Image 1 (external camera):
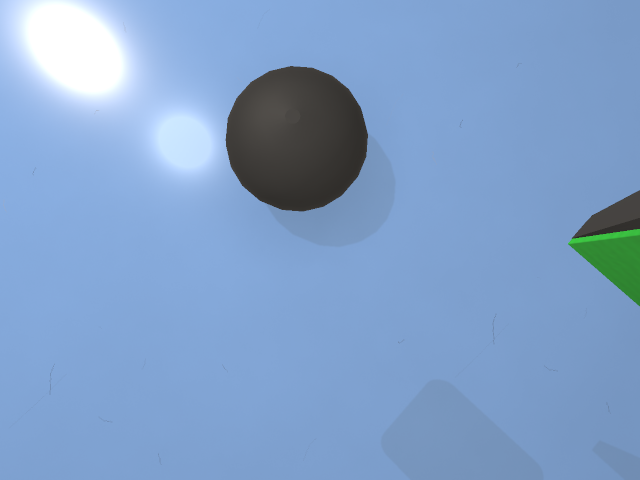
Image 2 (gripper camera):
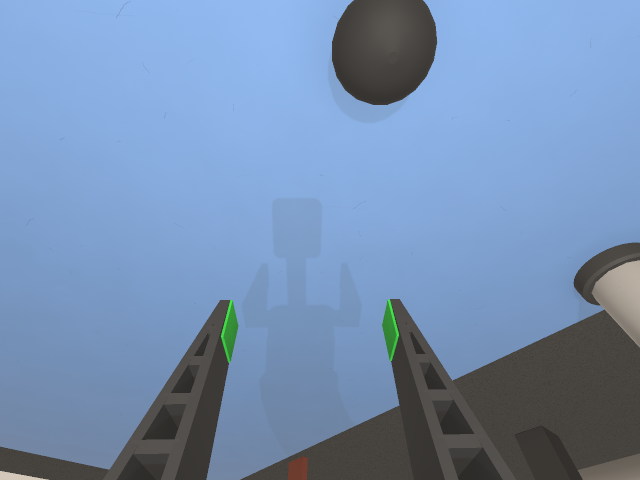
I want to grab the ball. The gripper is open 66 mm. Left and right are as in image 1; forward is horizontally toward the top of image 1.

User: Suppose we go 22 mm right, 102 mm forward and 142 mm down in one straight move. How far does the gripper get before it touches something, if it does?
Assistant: About 165 mm
